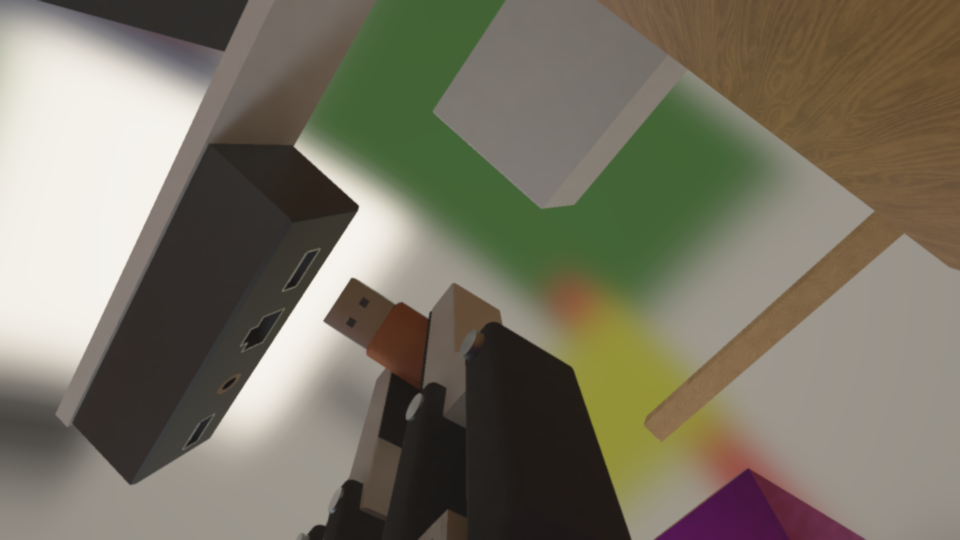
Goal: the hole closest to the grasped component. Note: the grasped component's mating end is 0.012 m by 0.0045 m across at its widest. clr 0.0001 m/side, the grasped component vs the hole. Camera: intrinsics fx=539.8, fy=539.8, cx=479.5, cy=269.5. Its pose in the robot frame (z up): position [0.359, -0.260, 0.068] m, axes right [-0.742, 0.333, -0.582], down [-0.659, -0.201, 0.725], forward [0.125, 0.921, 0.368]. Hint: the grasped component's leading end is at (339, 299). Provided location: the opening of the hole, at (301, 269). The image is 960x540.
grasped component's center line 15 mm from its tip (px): (393, 334)
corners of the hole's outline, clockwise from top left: (306, 252), (319, 249), (295, 286), (282, 290)
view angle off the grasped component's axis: 76°
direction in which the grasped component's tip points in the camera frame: [-0.85, -0.53, 0.06]
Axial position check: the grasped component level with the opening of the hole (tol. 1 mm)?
no
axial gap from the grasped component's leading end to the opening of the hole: 12.5 mm
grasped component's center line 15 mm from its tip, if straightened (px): (386, 343)
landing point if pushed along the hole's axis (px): (301, 263)
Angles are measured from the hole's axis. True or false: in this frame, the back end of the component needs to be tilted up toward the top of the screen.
False
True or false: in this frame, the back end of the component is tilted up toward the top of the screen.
True
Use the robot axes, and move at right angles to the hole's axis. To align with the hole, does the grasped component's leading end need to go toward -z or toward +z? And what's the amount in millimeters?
2.4 mm +z
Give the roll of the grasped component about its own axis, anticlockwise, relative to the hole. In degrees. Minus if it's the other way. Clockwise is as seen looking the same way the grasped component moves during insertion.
-25
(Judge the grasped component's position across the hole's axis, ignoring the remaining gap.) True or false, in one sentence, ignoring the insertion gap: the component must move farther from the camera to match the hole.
True, it must move farther from the camera.
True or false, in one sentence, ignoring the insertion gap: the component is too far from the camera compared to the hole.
False, it is not too far from the camera.
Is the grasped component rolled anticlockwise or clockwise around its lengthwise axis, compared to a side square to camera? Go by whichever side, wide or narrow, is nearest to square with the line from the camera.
anticlockwise
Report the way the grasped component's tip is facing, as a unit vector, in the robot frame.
[0.98, -0.12, 0.13]
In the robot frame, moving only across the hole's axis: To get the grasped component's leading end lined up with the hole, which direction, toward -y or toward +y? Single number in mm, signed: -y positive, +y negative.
-1.6
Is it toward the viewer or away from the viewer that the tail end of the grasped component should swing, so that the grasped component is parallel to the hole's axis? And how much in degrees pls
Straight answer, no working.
2° toward
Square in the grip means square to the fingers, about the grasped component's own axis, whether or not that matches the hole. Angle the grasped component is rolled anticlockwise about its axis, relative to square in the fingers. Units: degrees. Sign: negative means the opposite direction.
-25
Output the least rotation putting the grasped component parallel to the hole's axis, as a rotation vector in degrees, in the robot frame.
[0, 7, 7]
